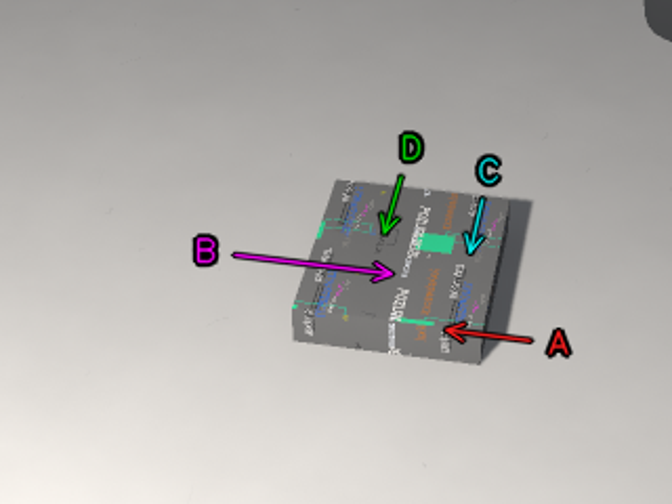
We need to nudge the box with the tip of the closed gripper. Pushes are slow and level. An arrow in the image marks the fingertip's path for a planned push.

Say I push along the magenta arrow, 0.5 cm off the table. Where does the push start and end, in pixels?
From [234, 255] to [391, 273]

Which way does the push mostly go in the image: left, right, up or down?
right

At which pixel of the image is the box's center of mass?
[404, 267]

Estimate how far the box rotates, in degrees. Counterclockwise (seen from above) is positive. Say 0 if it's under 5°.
0
